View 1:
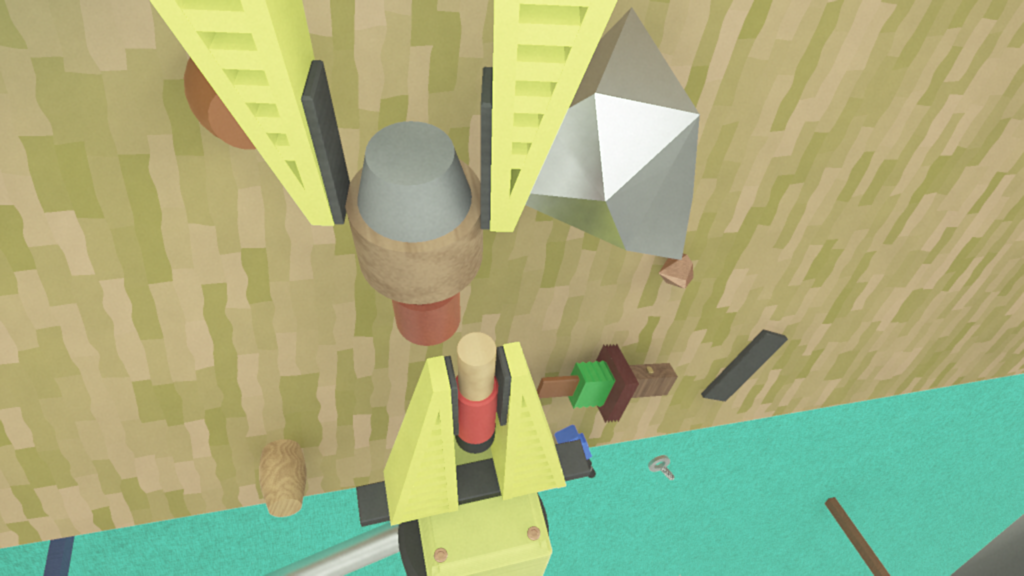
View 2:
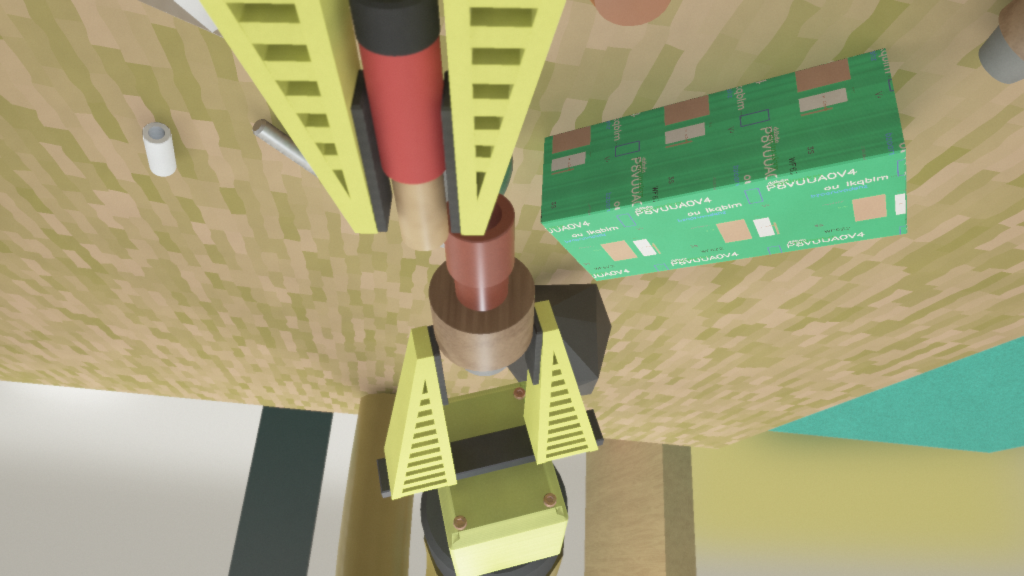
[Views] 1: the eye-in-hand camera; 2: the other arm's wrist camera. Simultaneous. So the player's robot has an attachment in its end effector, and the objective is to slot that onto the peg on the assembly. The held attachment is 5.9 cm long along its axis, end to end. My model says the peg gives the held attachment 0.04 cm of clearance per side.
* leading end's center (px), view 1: [428, 318]
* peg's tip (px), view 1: [476, 348]
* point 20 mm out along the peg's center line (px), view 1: [477, 306]
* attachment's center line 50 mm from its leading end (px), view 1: [413, 186]
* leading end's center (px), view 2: [478, 213]
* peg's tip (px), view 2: [425, 232]
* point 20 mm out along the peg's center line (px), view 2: [432, 287]
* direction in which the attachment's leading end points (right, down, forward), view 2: [0.01, -0.59, -0.81]
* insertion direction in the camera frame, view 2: [0.02, -0.58, -0.82]
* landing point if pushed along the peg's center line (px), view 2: [477, 201]
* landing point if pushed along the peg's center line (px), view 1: [429, 326]
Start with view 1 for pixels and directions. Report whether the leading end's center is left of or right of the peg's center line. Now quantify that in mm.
left, 12.0 mm
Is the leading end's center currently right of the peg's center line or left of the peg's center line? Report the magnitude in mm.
left, 12.0 mm
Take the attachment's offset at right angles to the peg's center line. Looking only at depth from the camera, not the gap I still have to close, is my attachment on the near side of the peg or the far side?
It's on the far side.
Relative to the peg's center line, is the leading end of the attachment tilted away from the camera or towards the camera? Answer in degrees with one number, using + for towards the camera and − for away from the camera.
-1.3
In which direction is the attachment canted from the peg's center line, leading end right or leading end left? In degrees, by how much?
right, 0.5°
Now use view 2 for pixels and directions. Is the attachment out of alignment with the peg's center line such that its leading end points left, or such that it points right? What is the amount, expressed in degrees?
left, 0.5°
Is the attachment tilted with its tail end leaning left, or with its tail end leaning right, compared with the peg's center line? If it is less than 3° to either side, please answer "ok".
ok
